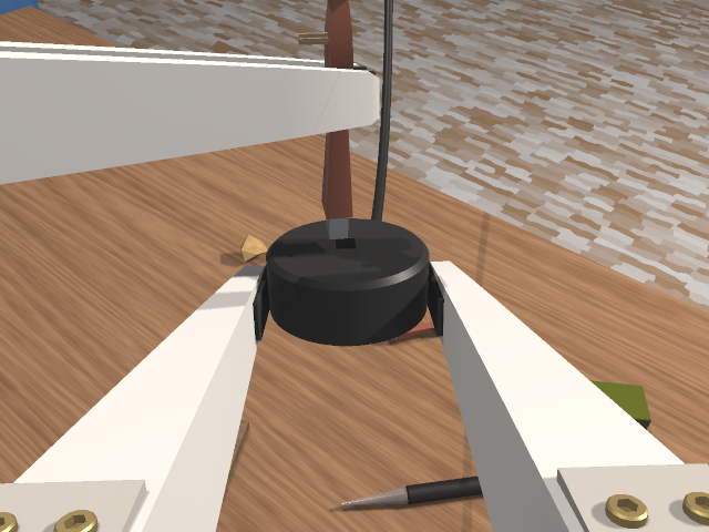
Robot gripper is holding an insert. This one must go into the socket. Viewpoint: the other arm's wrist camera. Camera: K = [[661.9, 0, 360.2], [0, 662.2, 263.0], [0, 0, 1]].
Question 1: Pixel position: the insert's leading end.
[336, 232]

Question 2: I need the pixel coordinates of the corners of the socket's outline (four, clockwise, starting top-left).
[335, 237], [353, 237], [354, 248], [335, 248]

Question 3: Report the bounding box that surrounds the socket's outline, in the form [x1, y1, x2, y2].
[335, 237, 354, 248]

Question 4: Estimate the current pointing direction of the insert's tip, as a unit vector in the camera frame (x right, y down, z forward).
[-0.03, 0.80, 0.60]

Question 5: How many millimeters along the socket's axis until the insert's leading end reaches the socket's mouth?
4.3 mm

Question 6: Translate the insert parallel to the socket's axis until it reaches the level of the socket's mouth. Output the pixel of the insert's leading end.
[337, 247]

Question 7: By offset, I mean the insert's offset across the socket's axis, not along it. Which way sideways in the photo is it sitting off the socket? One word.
left

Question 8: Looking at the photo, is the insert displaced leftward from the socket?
Yes

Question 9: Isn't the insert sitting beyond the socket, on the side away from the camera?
No

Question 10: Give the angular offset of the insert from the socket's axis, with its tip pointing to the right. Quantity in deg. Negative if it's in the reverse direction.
-2

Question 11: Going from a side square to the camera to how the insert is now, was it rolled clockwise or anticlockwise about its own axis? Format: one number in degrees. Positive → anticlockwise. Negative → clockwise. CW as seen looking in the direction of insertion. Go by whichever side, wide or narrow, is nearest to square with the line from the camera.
9

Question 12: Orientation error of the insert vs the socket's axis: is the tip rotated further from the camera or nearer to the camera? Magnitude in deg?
further, 11°

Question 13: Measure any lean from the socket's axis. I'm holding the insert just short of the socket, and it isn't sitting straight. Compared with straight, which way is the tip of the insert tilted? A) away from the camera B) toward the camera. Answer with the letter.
A
